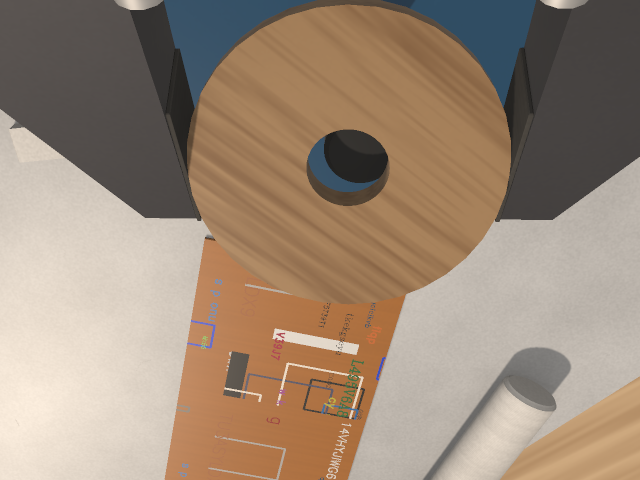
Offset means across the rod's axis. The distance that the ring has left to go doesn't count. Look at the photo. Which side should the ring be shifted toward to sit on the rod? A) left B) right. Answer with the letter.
B
